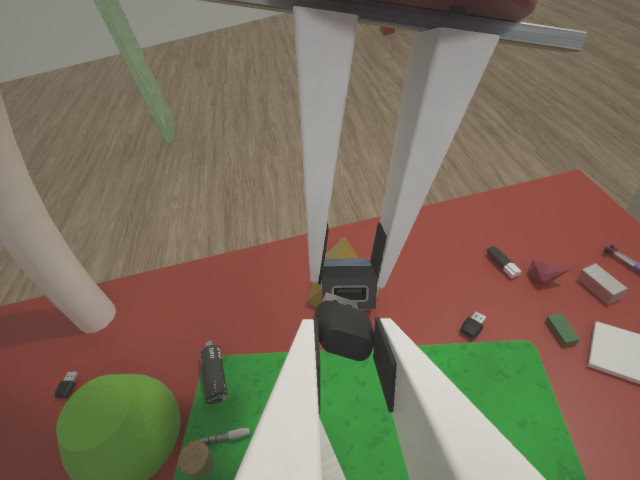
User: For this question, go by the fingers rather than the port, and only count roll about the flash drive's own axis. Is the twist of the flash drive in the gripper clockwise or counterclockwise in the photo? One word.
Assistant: clockwise
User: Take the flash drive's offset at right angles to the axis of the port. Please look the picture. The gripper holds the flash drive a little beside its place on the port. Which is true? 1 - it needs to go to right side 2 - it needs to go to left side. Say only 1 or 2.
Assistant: 1
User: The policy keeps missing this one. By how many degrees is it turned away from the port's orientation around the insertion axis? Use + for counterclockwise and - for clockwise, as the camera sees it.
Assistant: -20°
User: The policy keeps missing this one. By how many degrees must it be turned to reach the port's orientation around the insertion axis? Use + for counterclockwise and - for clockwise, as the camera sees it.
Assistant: 20°
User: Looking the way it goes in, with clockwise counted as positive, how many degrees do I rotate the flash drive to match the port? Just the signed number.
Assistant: -20
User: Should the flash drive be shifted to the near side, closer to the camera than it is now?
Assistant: No
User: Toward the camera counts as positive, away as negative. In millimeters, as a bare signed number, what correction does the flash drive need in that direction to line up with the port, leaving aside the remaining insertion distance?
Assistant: -2.5
